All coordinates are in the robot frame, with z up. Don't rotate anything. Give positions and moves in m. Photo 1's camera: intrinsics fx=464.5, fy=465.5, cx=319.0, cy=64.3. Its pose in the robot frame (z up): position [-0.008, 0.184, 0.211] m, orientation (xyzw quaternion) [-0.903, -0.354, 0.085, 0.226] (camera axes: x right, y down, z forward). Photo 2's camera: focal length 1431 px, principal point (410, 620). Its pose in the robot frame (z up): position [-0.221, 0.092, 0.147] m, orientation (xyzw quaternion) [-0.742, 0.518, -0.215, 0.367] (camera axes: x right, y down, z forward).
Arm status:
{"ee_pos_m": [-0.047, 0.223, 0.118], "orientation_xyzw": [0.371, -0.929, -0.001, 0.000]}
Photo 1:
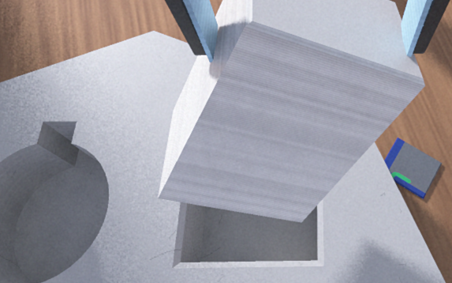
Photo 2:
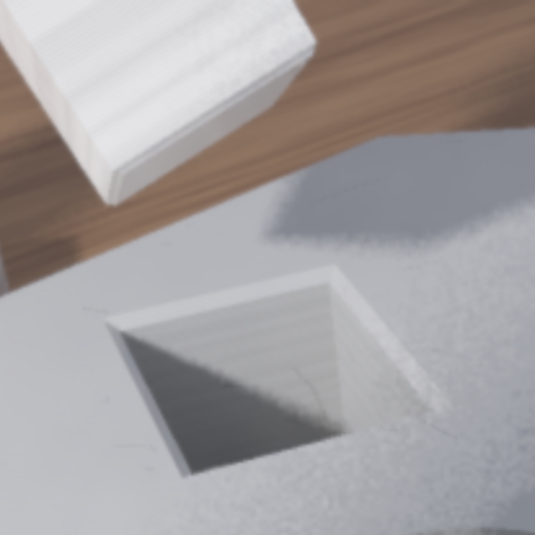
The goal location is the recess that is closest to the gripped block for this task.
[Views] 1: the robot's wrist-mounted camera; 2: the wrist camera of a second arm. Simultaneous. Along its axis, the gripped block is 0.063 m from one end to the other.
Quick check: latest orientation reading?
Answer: [0.371, -0.929, -0.001, 0.000]

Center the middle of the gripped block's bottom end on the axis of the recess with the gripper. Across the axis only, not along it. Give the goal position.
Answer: [-0.043, 0.220, 0.118]

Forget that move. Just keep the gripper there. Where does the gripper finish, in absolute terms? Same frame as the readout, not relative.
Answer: [-0.047, 0.223, 0.118]
